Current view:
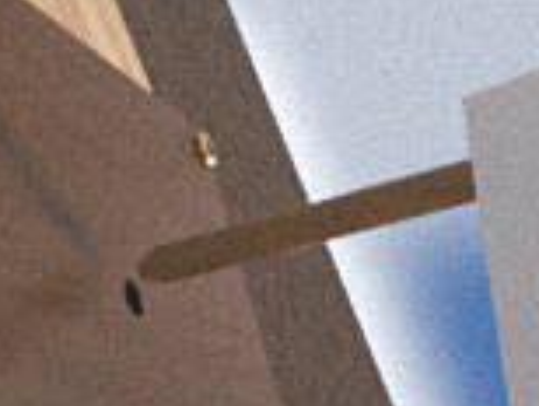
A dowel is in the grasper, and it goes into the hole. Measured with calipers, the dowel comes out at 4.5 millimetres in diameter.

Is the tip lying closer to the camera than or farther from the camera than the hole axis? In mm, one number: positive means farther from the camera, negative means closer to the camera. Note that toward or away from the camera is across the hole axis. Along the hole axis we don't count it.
-4.6
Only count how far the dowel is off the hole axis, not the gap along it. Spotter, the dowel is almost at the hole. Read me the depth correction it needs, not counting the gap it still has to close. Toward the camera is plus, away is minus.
-4.6 mm
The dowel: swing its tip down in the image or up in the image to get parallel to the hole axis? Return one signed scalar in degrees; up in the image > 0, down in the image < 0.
-4.0
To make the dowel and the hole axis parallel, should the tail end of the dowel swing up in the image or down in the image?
Up
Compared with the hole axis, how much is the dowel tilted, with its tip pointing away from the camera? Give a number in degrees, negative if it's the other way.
0.6
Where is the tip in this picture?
(140, 271)
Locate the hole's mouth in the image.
(133, 298)
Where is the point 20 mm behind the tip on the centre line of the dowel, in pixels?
(306, 225)
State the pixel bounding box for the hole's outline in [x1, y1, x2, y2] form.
[123, 278, 142, 317]
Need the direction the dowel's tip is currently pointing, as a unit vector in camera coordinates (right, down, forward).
[-0.88, 0.31, 0.35]
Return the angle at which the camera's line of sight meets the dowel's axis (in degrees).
68.6
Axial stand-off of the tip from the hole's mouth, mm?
3.8 mm
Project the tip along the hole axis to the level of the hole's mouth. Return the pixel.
(112, 281)
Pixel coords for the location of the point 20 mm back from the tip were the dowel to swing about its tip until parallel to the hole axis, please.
(302, 213)
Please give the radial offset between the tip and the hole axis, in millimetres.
5.3
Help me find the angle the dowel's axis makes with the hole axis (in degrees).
4.0
